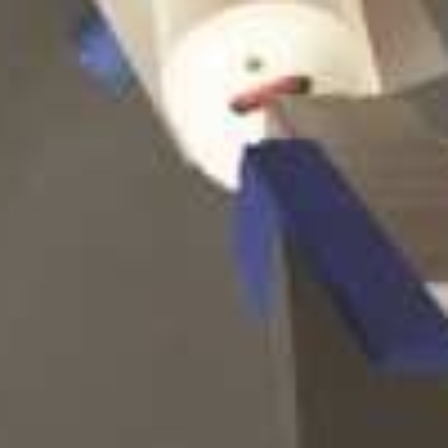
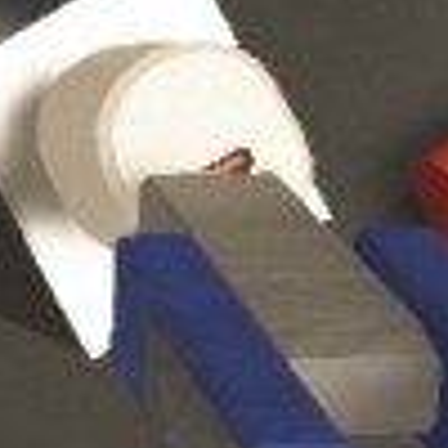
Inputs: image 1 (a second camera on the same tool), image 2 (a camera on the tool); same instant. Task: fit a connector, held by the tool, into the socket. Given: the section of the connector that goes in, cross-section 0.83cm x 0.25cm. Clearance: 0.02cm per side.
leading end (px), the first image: (312, 104)
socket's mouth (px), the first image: (270, 95)
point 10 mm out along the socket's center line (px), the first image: (280, 155)
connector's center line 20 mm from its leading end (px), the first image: (371, 180)
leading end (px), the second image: (188, 182)
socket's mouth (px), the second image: (216, 175)
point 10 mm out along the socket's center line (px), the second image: (259, 180)
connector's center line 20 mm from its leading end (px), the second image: (247, 256)
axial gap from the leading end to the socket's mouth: 2.0 mm
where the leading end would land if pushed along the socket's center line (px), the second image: (179, 181)
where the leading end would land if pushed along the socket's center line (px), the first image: (309, 92)
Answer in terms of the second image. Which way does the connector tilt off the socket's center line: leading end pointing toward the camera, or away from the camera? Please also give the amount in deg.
4° away
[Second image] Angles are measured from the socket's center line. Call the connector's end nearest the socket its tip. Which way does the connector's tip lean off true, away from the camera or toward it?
Away
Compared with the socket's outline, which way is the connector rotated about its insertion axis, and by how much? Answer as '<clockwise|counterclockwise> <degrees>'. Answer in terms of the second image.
clockwise 28
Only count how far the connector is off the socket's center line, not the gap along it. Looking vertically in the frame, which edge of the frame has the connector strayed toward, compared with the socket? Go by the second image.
The bottom edge
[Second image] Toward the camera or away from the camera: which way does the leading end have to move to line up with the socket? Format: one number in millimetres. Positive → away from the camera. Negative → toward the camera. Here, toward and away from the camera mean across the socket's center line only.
3.6
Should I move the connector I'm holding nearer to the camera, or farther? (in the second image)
I should move it farther.
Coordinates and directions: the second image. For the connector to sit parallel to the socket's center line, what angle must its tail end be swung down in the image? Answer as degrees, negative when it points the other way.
-17
